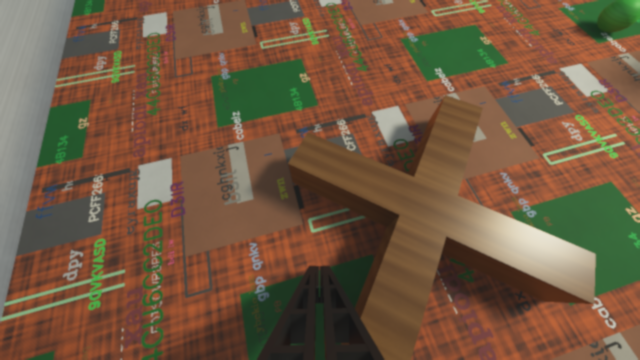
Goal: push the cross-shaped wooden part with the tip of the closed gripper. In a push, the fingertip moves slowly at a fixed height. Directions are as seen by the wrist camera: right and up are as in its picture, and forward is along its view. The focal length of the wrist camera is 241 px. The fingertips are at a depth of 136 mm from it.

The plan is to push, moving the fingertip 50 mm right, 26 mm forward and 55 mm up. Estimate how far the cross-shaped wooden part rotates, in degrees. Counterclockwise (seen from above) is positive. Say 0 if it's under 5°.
-20

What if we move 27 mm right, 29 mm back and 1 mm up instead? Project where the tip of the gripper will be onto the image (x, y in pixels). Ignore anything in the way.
(379, 295)

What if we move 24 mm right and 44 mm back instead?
(382, 316)
